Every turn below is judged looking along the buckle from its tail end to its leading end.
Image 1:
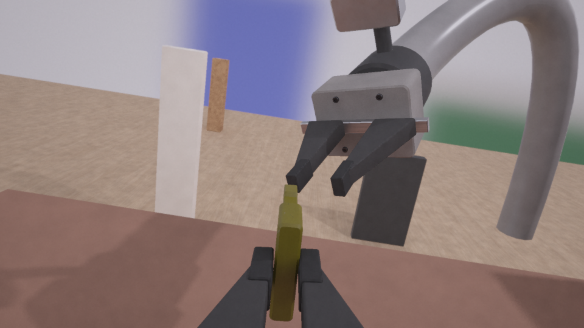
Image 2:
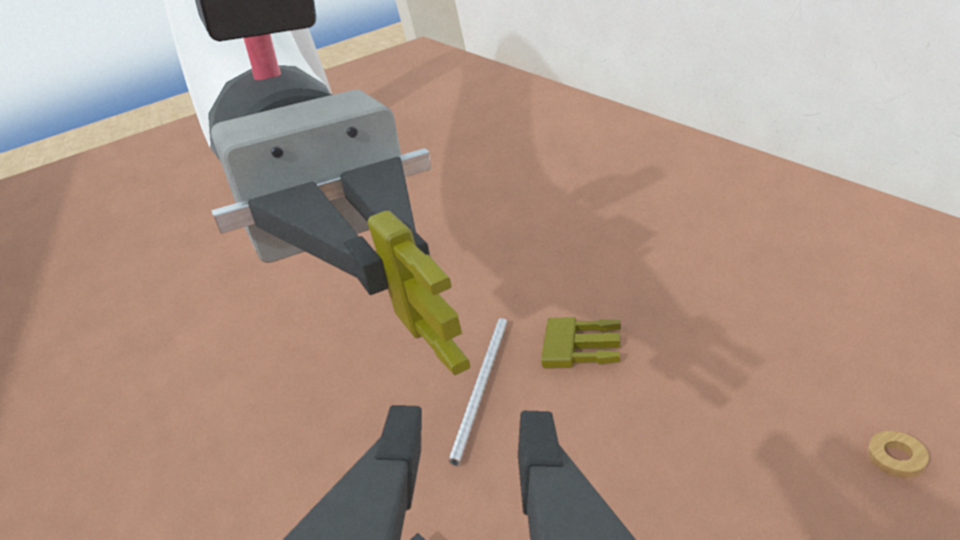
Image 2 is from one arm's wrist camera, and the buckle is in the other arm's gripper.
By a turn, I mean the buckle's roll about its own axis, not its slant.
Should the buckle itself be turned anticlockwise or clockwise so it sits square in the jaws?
Anticlockwise
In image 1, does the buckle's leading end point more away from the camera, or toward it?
Away
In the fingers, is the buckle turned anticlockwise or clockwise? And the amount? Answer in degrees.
Clockwise, 3°
